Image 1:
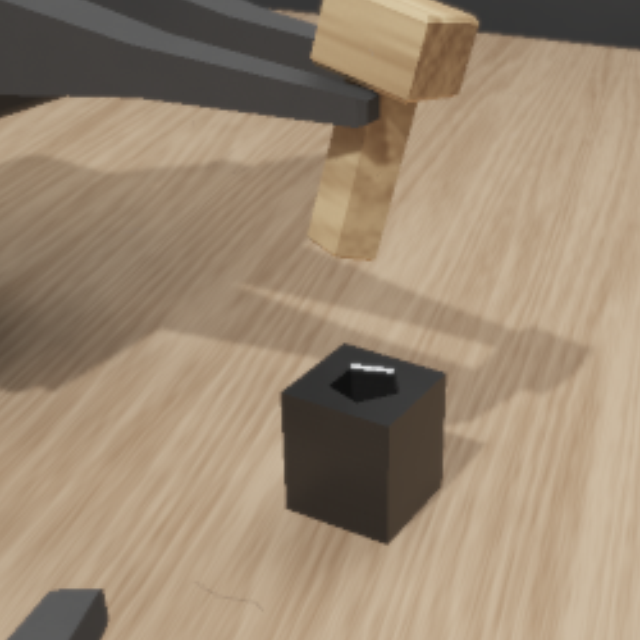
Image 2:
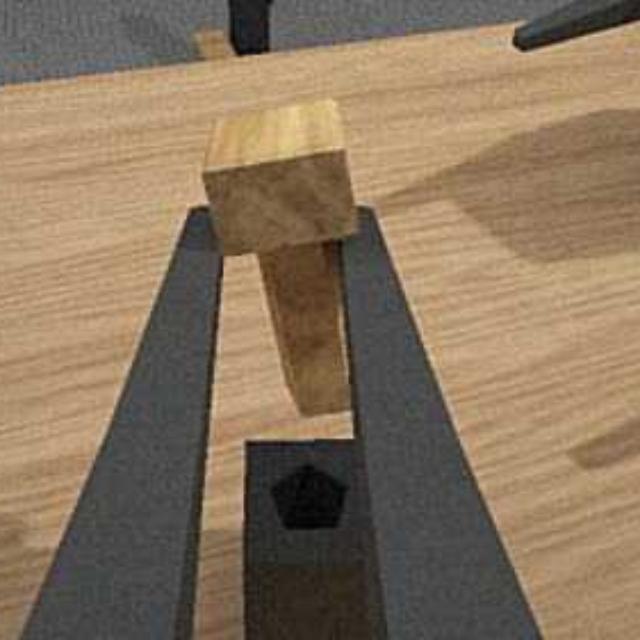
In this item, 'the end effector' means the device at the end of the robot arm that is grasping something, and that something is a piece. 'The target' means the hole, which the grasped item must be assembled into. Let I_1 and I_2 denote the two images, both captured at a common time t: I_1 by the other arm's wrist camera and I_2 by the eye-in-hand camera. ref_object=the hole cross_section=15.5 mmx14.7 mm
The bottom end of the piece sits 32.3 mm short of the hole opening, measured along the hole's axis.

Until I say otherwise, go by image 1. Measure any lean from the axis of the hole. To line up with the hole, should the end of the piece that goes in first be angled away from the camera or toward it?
away

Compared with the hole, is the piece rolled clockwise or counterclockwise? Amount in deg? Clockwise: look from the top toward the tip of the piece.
Clockwise, 1°

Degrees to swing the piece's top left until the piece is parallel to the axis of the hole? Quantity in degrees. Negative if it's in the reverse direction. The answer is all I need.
14
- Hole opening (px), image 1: (365, 382)
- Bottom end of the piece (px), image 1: (343, 248)
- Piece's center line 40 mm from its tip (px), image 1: (392, 55)
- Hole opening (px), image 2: (309, 496)
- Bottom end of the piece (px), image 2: (327, 393)
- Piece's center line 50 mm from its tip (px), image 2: (273, 132)
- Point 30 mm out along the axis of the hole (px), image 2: (311, 387)
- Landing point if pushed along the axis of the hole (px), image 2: (323, 512)
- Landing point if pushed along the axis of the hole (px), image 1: (345, 383)
